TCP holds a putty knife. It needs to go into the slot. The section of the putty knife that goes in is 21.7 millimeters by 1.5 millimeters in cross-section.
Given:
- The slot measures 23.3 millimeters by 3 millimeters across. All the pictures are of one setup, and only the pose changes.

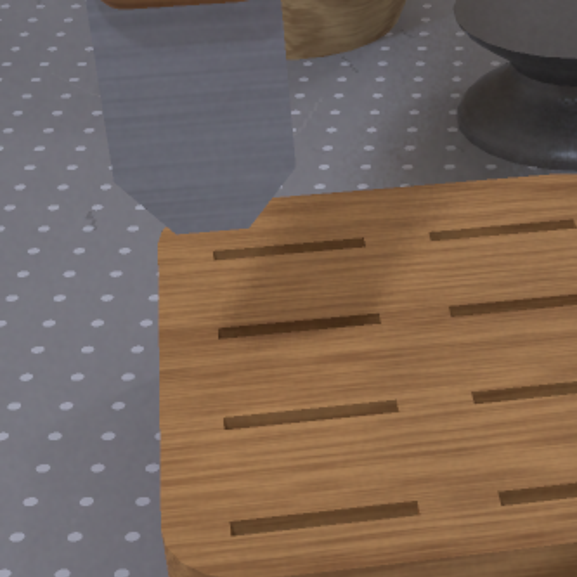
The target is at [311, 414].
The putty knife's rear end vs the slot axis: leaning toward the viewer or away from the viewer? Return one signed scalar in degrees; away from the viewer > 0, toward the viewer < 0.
0

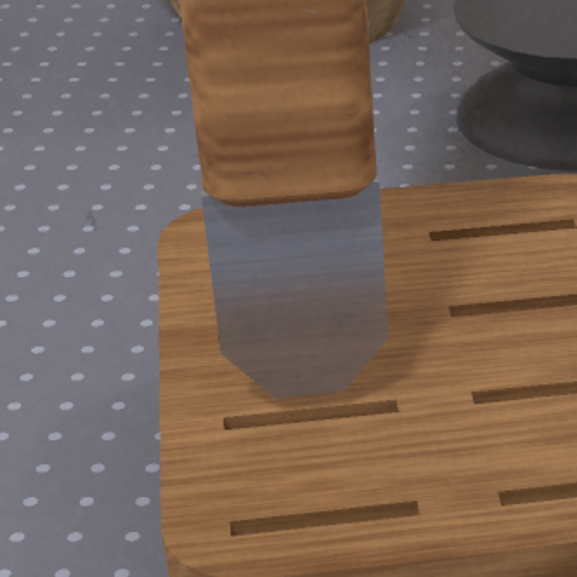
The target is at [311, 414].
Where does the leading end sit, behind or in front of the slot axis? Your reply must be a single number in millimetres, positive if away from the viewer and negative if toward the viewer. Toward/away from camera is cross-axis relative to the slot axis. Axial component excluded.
0.0
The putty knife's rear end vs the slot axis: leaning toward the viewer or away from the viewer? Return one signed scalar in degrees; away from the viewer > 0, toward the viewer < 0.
0

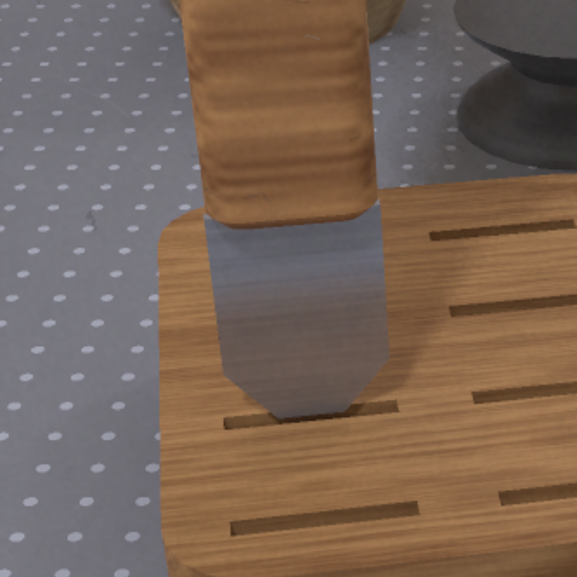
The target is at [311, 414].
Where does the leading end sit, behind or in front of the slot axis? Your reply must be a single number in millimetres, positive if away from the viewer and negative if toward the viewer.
0.0
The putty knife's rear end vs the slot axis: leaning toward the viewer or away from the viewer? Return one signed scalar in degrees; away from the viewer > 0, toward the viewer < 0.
0

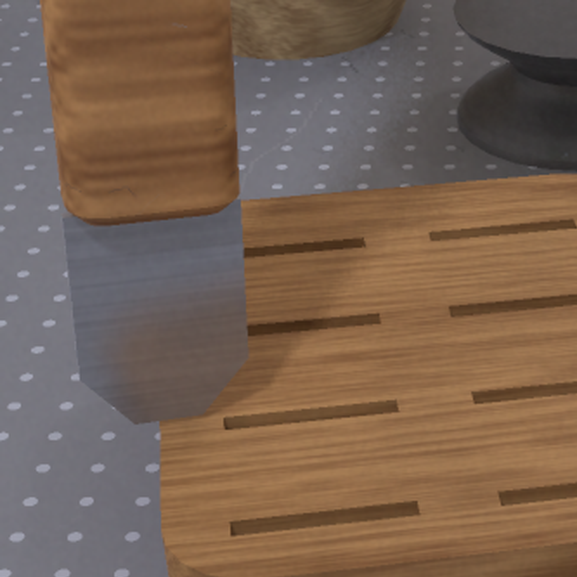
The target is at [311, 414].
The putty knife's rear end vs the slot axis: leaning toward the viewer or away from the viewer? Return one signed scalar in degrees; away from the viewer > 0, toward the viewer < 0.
2
